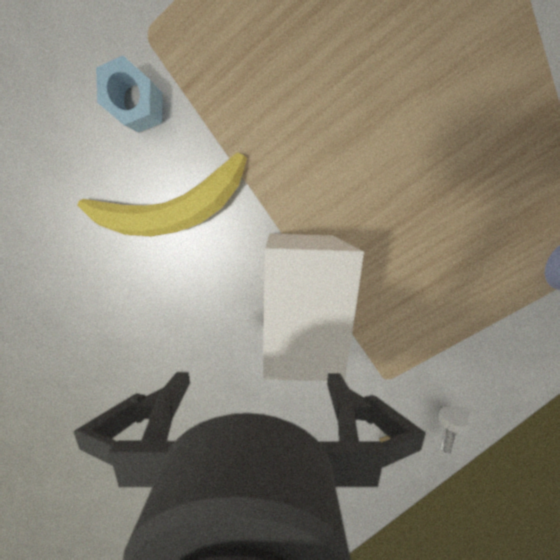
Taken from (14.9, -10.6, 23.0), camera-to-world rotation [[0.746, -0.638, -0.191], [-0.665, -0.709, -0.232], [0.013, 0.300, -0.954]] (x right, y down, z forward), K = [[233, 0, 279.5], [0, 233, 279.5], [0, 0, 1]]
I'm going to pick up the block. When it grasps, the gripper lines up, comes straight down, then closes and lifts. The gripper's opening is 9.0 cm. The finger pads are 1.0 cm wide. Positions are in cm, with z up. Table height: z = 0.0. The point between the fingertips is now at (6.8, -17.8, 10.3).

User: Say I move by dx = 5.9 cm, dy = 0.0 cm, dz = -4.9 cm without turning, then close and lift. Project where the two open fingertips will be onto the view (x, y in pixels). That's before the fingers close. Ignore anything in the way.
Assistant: (260, 294) and (371, 296)

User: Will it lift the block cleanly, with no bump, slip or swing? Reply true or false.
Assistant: true

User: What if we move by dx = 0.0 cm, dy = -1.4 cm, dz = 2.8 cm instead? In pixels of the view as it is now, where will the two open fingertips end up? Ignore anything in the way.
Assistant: (190, 428) and (352, 429)

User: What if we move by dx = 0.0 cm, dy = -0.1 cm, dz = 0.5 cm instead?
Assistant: (188, 384) and (330, 385)

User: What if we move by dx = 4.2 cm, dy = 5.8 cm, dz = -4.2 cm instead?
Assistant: (188, 258) and (311, 260)

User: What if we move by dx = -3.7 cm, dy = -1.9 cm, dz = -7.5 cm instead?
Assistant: (206, 357) and (295, 358)
